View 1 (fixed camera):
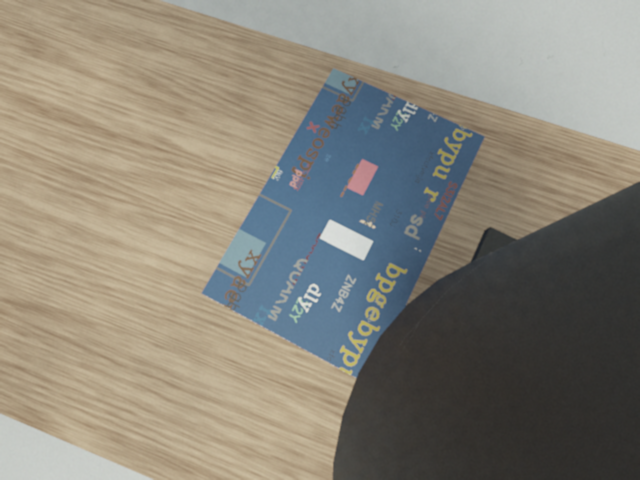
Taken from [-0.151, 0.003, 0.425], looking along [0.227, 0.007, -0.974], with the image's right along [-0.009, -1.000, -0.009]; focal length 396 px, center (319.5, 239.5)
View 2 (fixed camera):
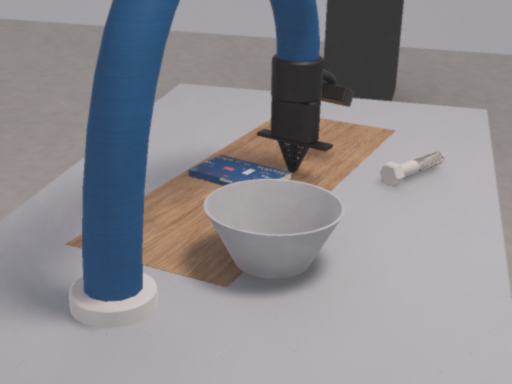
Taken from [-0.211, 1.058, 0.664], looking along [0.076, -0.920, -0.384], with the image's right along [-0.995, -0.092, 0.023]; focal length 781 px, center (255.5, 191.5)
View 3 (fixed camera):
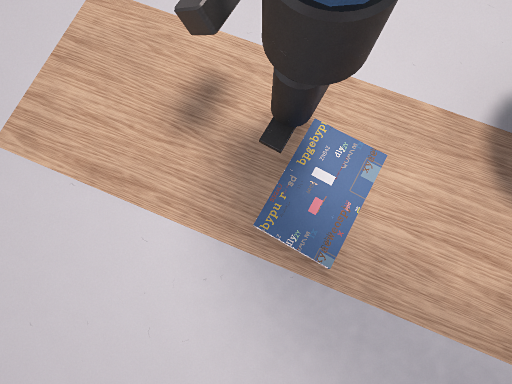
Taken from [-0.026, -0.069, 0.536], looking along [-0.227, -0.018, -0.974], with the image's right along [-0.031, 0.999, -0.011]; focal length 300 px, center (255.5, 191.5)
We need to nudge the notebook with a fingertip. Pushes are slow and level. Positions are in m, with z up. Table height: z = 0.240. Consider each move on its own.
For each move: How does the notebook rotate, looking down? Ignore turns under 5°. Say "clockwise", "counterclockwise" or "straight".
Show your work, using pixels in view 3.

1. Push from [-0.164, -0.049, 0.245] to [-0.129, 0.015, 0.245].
Center of mass: [321, 190]
Path: [281, 127] to [344, 160]
Looking along the push, its line passes 0.040 m left of the center of mass.
Pushing on the left turns it clockwise.
Answer: clockwise

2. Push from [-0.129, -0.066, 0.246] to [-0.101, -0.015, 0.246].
Center of mass: [321, 190]
Path: [264, 159] to [315, 186]
Looking along the push, its line passes 0.001 m left of the center of mass.
That leaves almost no lever to turn it.
Answer: straight

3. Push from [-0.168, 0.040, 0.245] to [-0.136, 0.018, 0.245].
Center of mass: [321, 190]
Path: [367, 125] to [346, 154]
Looking along the push, its line passes 0.001 m left of the center of mass.
That leaves almost no lever to turn it.
Answer: straight

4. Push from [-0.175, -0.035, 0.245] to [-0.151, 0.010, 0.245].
Center of mass: [321, 190]
Path: [295, 118] to [339, 141]
Looking along the push, its line passes 0.056 m left of the center of mass.
Pushing on the left turns it clockwise.
Answer: clockwise

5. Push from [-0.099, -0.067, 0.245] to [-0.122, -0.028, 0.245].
Center of mass: [321, 190]
Path: [262, 187] to [302, 166]
Looking along the push, its line passes 0.031 m left of the center of mass.
Pushing on the left turns it clockwise.
Answer: clockwise
